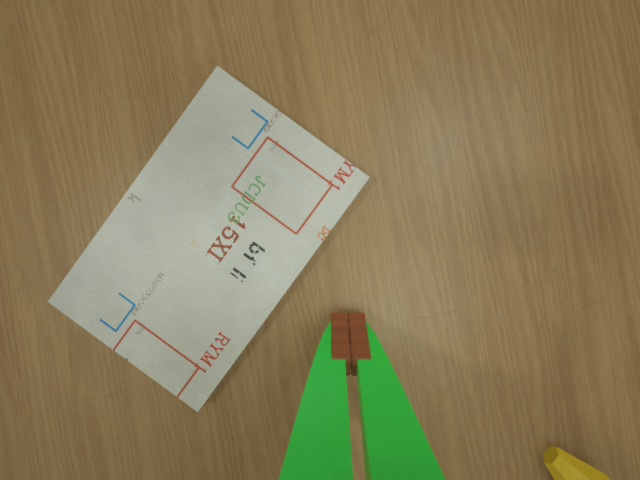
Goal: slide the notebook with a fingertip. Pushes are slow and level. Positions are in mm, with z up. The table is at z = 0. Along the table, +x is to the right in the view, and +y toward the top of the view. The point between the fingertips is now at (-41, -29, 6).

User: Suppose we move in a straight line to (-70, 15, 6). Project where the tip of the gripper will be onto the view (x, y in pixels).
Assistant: (286, 227)

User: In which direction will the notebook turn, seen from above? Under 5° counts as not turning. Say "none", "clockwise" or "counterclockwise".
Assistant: counterclockwise

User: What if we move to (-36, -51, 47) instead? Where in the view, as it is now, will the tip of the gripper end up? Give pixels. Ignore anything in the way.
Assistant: (366, 401)

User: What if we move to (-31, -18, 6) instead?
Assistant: (368, 297)
